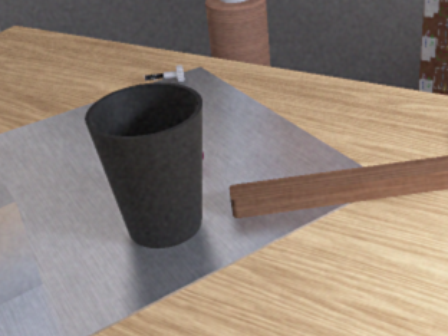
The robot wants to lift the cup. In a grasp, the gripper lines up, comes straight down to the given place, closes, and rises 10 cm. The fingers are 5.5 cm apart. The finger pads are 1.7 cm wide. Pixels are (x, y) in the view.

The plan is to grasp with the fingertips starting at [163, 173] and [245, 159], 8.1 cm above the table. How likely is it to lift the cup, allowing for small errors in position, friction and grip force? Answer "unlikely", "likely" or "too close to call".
unlikely
